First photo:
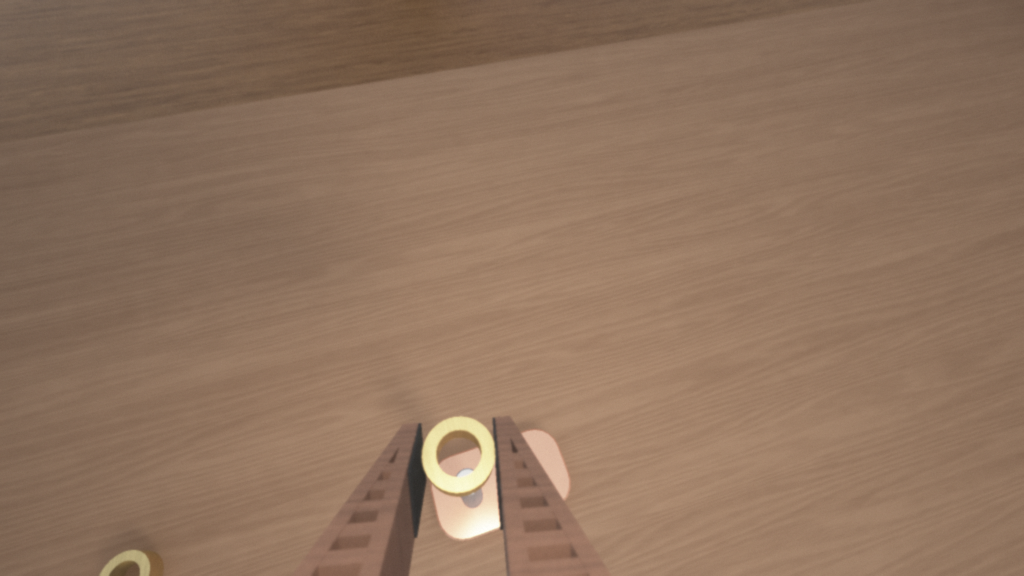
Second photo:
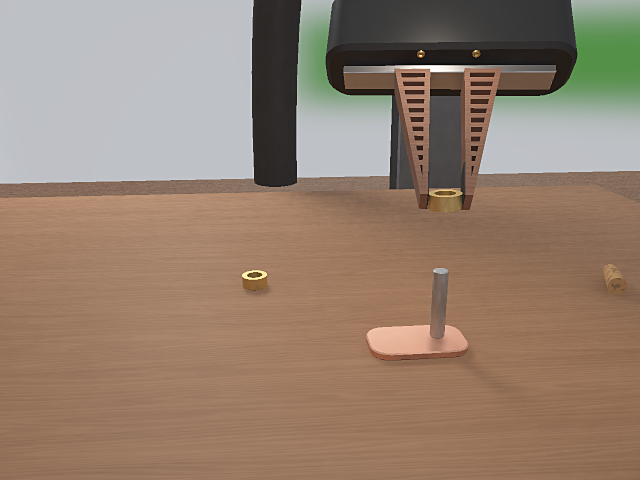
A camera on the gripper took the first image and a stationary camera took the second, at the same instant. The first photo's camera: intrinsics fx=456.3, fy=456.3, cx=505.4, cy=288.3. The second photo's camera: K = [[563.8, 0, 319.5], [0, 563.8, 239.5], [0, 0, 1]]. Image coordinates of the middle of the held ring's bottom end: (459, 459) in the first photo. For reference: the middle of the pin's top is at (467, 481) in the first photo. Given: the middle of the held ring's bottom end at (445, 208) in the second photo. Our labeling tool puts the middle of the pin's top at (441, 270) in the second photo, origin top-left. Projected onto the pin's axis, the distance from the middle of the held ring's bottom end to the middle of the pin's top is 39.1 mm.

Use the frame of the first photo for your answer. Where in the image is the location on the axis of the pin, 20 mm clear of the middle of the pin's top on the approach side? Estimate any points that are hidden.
(463, 471)
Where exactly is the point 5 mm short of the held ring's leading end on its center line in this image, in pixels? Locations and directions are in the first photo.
(459, 456)
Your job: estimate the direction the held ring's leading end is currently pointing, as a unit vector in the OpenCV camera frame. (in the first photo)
[-0.06, 0.52, 0.85]
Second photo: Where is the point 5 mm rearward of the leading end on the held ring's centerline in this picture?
(445, 200)
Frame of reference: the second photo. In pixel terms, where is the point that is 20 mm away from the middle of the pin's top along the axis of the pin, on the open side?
(443, 239)
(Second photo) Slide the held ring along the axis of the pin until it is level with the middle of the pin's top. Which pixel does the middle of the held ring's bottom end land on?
(441, 270)
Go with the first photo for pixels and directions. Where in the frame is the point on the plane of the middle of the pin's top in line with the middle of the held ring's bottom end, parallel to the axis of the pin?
(467, 481)
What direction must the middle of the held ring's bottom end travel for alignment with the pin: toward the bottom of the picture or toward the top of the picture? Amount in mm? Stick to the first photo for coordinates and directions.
0.1 mm down
